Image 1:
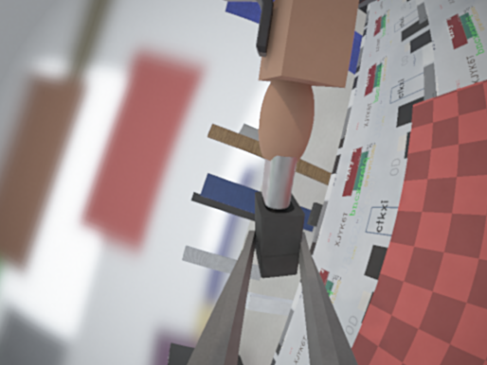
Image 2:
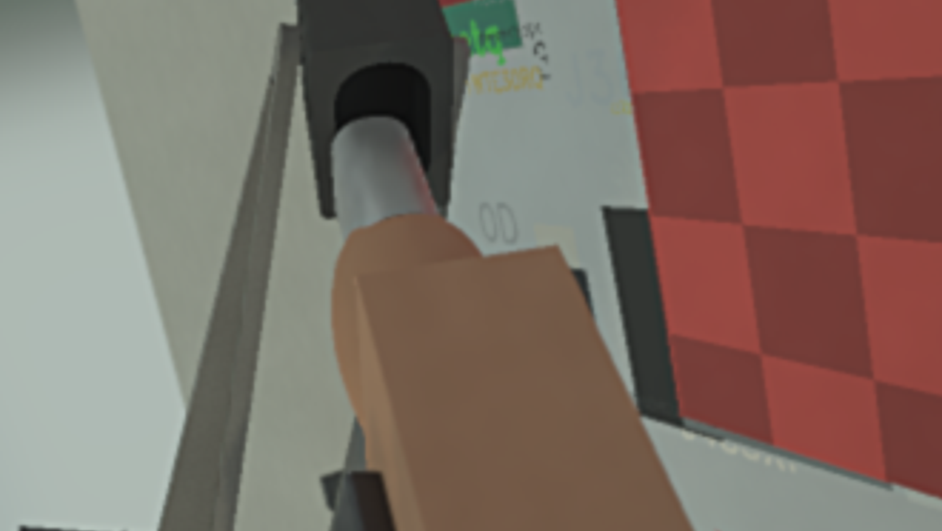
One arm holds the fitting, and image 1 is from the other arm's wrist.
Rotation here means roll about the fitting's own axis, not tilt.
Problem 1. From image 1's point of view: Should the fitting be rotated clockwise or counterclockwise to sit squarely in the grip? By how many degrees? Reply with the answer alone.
Clockwise, 9°

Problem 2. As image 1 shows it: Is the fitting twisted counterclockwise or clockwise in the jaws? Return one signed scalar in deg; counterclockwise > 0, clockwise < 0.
9
